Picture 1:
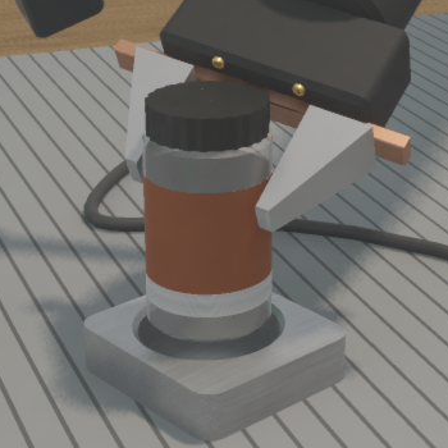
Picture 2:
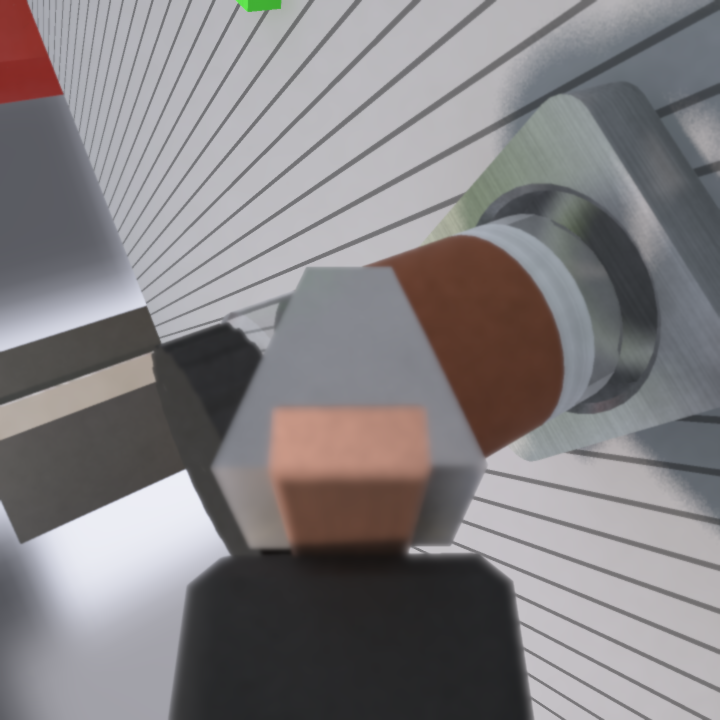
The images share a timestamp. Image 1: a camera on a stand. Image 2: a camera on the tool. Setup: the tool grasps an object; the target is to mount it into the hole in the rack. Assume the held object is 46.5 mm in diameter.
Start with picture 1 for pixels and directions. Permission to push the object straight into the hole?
Yes. It's lined up and straight, so guide it straight in.
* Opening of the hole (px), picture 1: x=209, y=323
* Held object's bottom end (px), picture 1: x=209, y=315
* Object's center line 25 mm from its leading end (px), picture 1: x=209, y=254
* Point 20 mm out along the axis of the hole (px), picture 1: x=208, y=275
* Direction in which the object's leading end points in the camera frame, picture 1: [-0.03, 0.94, 0.34]
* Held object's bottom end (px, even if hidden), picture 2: x=540, y=309
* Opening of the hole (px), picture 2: x=548, y=304
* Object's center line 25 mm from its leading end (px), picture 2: x=462, y=345
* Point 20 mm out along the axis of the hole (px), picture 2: x=487, y=331
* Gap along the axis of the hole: 3.1 mm
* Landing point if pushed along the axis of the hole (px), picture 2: x=549, y=305
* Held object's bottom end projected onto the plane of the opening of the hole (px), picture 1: x=209, y=322
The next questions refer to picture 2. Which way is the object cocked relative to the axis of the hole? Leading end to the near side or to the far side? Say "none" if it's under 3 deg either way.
none
